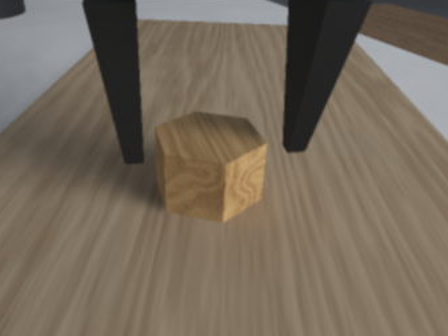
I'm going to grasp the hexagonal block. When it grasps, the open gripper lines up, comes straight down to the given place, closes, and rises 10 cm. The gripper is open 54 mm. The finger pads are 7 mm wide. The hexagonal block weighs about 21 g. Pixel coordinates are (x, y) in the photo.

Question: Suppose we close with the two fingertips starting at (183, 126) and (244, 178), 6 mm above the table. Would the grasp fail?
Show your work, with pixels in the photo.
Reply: Way in: a finger hits the hexagonal block at (250, 143).
Answer: Yes.
